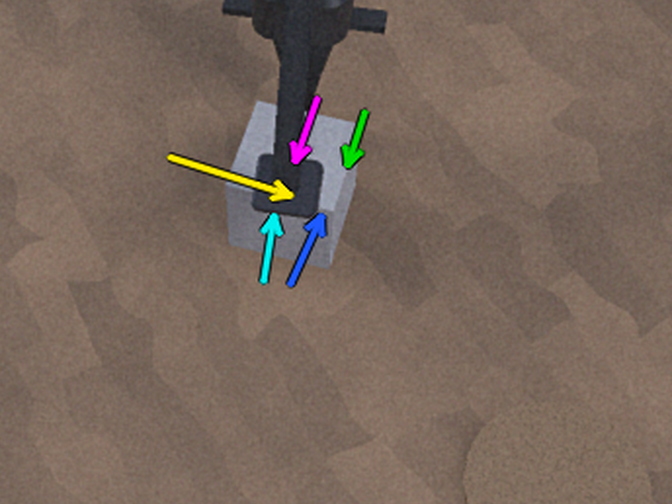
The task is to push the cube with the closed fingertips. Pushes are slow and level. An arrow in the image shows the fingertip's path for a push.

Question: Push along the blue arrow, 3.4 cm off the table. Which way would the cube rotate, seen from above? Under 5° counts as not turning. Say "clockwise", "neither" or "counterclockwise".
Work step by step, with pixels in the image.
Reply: The push goes from [290, 283] to [321, 217].
In the image, it goes mostly up.
The center of mass is at [293, 186].
The push's line passes right of the center of mass.
Pushing up, right of the center of mass, turns it counterclockwise.
Answer: counterclockwise
